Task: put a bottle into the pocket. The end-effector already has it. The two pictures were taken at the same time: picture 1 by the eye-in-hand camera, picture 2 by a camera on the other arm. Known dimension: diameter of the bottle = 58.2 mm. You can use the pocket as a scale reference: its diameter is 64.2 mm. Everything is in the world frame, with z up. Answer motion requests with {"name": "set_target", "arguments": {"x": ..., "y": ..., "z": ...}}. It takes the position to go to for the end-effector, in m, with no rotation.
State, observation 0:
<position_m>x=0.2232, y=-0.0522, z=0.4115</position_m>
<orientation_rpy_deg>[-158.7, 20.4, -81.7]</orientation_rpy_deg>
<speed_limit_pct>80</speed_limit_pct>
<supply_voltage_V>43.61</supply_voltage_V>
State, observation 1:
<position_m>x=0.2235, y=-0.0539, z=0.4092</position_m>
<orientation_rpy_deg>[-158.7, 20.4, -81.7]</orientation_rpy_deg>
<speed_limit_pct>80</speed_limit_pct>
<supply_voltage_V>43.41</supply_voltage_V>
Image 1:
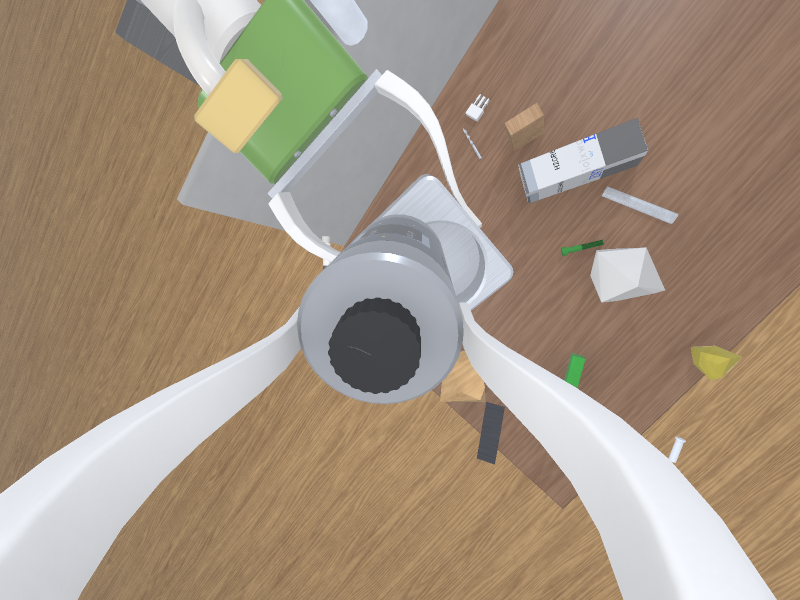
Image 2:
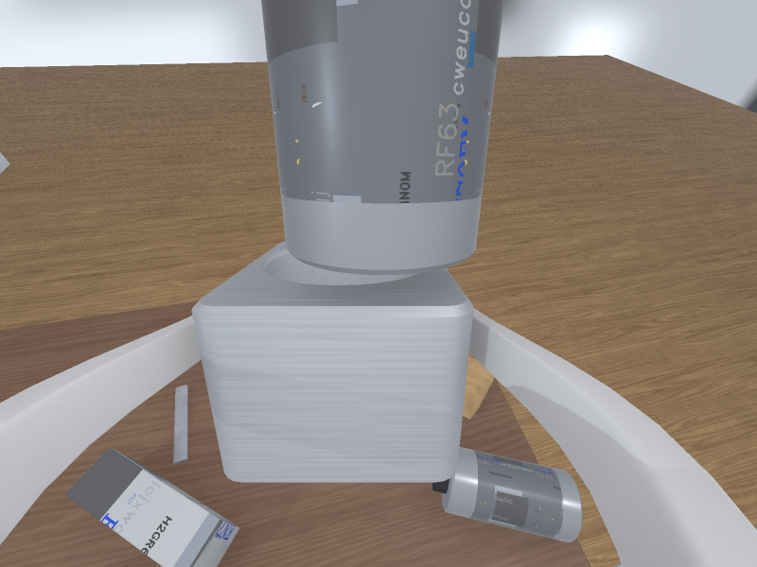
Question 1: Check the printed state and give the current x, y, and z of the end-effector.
x=0.2235, y=-0.0539, z=0.4092
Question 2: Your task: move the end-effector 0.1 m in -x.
{"name": "set_target", "arguments": {"x": 0.1235, "y": -0.0539, "z": 0.4092}}
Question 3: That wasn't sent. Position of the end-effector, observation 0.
x=0.2232, y=-0.0522, z=0.4115
